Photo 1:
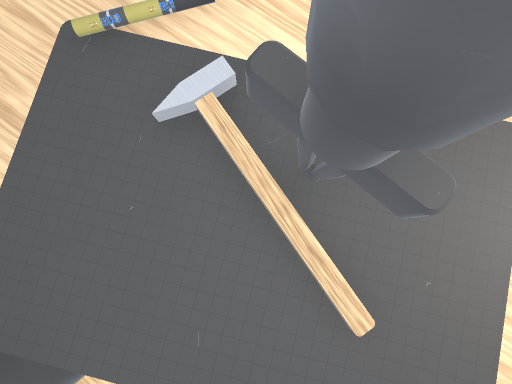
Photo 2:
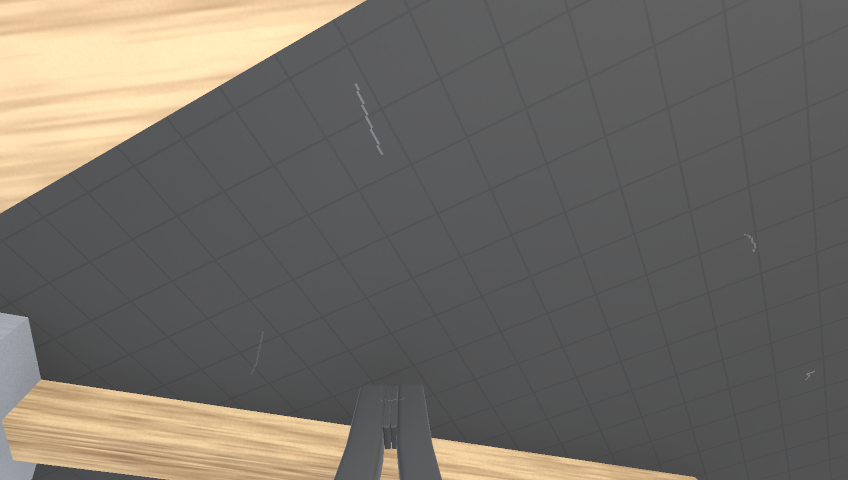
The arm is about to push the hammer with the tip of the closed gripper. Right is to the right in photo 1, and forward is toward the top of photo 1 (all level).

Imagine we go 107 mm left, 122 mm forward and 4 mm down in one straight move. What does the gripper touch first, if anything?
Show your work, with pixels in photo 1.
Path of the gripper's tip: [308, 172] to [195, 50]
Height above the table: 11 mm to 8 mm
After 103 mm, a finger hits the hammer at [228, 77].
Answer: The hammer
